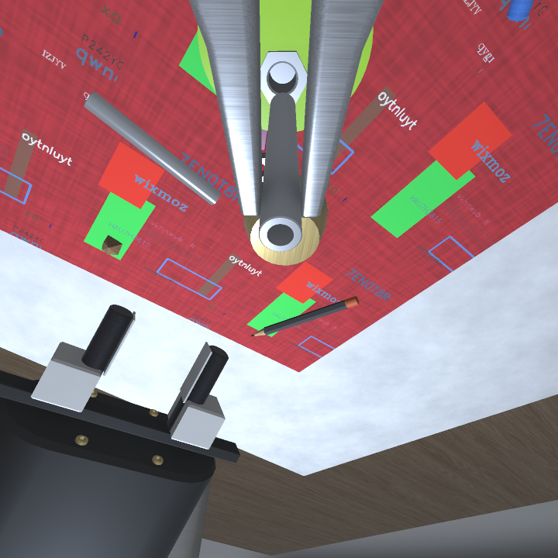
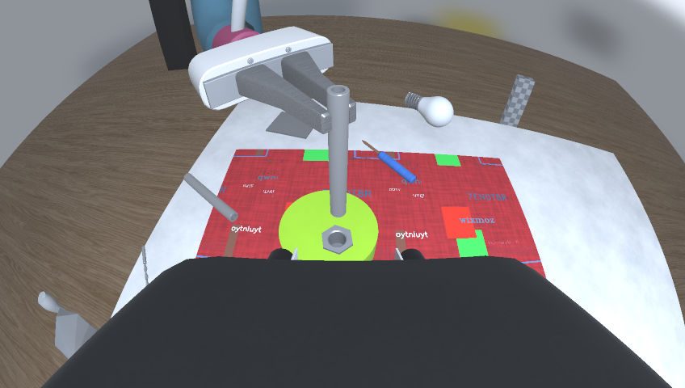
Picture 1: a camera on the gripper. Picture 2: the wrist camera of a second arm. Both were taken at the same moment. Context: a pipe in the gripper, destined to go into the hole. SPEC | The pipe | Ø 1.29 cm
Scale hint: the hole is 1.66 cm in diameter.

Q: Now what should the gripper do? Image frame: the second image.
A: It's lined up and straight, so slide it straight in.
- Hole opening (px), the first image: (282, 79)
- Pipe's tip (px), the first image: (282, 106)
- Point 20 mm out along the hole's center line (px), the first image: (282, 89)
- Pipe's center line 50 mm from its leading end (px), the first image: (282, 147)
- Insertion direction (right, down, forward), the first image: [0.02, -0.69, 0.73]
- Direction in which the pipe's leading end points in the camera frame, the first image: [0.02, -0.69, 0.73]
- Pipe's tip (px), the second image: (338, 211)
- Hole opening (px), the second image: (337, 238)
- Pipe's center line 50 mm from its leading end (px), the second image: (338, 167)
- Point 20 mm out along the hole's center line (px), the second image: (336, 226)
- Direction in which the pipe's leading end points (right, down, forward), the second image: [-0.01, 0.65, 0.76]
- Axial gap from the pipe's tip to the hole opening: 0.043 m
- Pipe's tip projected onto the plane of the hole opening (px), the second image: (338, 239)
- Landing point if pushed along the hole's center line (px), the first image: (283, 81)
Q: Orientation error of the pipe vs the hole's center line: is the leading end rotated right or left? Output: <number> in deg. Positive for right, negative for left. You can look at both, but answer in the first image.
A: 0
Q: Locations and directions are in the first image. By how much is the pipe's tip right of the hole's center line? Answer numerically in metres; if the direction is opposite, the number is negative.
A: 0.001
